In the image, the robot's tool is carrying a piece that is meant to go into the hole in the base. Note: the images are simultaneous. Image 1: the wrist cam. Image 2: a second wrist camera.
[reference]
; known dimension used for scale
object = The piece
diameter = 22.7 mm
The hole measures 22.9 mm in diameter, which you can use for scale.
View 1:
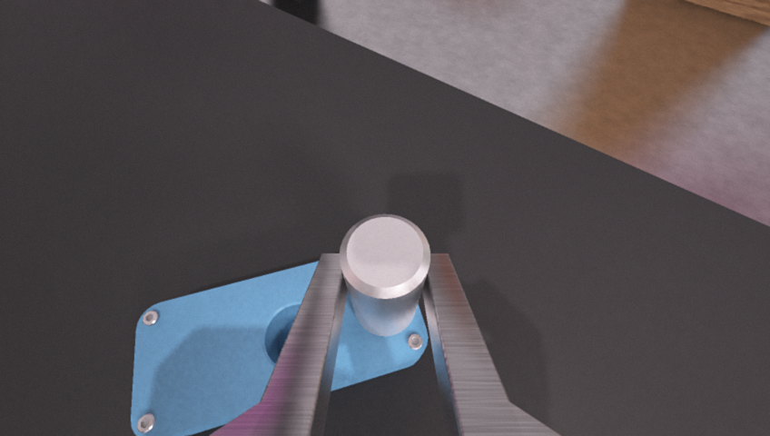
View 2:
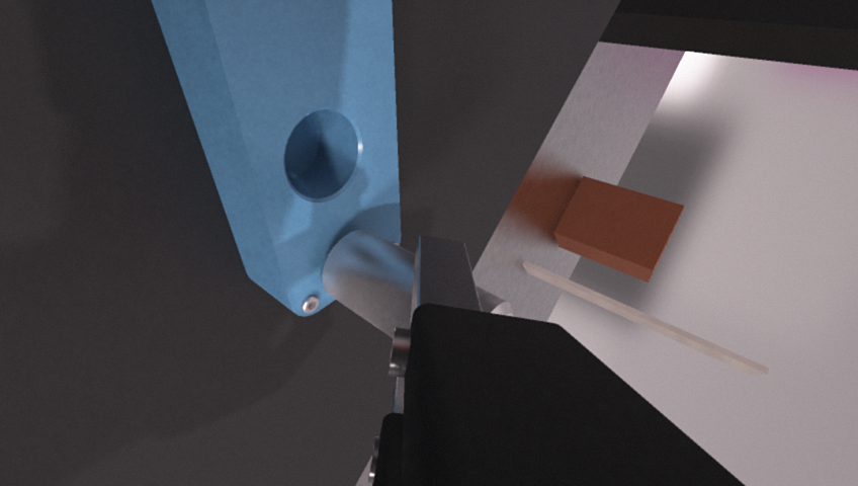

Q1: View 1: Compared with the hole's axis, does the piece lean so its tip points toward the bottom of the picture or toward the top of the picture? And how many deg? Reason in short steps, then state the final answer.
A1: Tip at (385, 305)
50 mm back along its center line: (384, 253)
If it were straight, that would be at (384, 253)
The difference has a component of 0.0 px toward the bottom of the picture
At about 3.74 px/mm, that's 0.0 / 3.74 = 0.0 mm
Its rear end leans asin(0.0 / 50) = 0° that way
=> 0°
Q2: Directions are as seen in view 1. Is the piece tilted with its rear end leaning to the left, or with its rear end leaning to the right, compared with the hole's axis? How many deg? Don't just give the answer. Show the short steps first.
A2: Tip at (385, 305)
50 mm back along its center line: (384, 253)
If it were straight, that would be at (384, 253)
The difference has a component of 0.0 px to the right
At about 4.04 px/mm, that's 0.0 / 4.04 = 0.0 mm
Its rear end leans asin(0.0 / 50) = 0° that way
=> 0°
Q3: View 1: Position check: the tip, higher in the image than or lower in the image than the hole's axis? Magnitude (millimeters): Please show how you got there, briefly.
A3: Tip at (385, 305), hole at (295, 335)
Gap along the axis ≈ 1.4 mm
Pushed straight in, it lands at (385, 306)
Its miss has a component of 28.4 px toward the top of the picture
Scale that way ≈ 2.76 px/mm
Offset = 28.4 / 2.76 = 10.3 mm
=> 10.3 mm higher
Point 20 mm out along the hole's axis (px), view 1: (281, 323)
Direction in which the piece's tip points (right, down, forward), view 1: [0.00, 0.48, 0.88]
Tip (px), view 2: (348, 261)
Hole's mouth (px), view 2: (326, 156)
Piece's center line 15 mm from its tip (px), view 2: (383, 282)
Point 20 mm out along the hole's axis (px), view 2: (383, 179)
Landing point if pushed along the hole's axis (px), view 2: (345, 259)
